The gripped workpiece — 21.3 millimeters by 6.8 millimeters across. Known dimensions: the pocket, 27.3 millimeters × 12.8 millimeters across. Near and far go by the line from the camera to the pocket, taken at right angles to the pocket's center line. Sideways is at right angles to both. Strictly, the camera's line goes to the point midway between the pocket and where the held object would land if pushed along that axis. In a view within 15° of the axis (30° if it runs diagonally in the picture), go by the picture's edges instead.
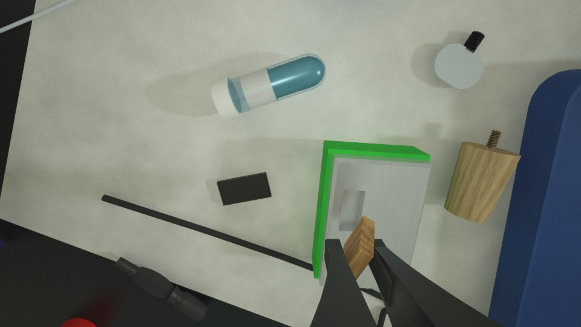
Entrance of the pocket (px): (351, 211)
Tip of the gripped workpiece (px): (359, 233)
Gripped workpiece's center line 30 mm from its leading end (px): (354, 265)
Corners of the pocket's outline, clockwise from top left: (343, 189), (365, 190), (359, 232), (338, 230)
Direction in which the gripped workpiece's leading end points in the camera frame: [0.29, -0.26, 0.92]
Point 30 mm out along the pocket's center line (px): (364, 238)
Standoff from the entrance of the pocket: 18 mm
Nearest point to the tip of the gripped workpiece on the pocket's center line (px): (358, 226)
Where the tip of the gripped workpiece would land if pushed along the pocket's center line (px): (352, 217)
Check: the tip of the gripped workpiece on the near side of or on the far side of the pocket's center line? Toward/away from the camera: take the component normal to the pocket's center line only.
Far side
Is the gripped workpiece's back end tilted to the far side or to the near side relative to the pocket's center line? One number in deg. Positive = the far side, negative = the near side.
-8
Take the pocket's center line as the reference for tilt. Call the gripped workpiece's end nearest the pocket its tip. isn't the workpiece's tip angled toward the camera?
no
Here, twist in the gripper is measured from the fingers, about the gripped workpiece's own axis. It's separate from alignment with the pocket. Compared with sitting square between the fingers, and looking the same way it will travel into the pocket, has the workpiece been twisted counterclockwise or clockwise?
clockwise
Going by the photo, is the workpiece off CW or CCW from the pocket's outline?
It's off 21° CW.
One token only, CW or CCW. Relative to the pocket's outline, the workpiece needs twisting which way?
CCW
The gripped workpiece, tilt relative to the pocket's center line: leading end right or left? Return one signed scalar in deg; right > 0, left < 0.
15
